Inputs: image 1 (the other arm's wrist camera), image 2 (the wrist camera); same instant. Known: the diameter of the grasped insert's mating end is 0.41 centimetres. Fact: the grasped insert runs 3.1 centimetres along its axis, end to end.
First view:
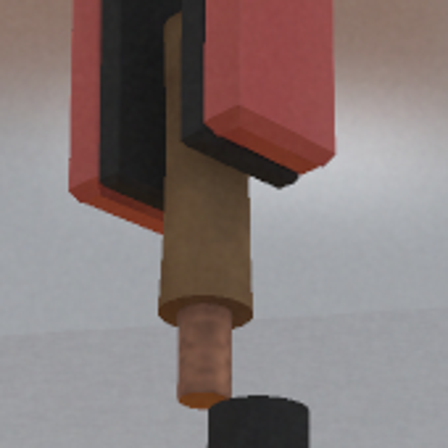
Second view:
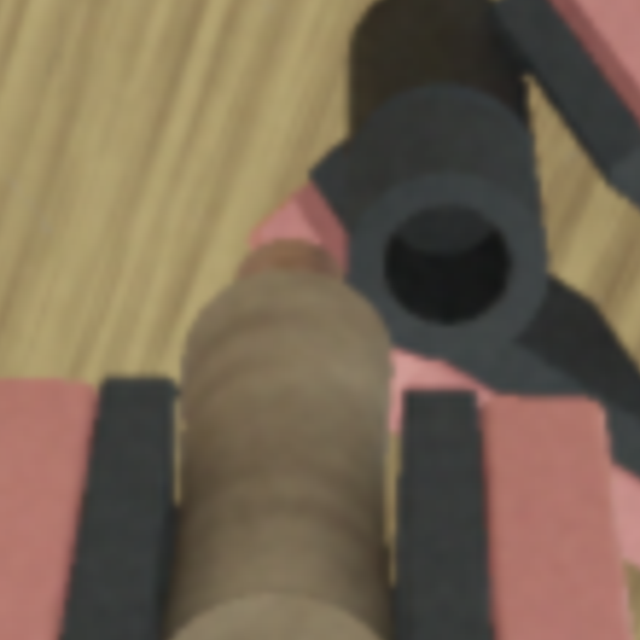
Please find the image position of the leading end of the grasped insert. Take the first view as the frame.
(204, 401)
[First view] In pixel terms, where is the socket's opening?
(258, 412)
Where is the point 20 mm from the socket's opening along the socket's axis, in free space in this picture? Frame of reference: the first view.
(258, 160)
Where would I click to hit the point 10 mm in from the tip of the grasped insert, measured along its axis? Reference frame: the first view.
(206, 277)
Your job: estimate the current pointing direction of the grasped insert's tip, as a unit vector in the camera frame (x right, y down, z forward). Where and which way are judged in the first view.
[0.00, 0.98, -0.21]
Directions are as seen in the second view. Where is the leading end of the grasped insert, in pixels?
(290, 289)
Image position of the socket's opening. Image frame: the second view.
(447, 268)
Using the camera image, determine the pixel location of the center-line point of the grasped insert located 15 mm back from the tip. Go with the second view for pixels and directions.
(284, 468)
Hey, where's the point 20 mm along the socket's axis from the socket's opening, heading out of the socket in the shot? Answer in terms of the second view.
(460, 512)
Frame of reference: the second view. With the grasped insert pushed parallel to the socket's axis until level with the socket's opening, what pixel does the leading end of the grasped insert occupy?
(291, 265)
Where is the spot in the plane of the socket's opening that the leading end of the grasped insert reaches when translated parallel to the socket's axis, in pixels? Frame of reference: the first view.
(204, 429)
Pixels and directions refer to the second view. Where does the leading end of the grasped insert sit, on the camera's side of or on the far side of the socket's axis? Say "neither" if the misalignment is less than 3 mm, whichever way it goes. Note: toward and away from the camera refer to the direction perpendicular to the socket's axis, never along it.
neither
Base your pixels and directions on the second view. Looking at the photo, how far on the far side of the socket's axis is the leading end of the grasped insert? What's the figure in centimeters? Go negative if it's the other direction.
0.0
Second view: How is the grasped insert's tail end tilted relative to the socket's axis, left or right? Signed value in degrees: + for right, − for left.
0
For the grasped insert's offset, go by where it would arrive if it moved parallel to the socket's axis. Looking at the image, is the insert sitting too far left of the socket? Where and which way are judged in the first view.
Yes
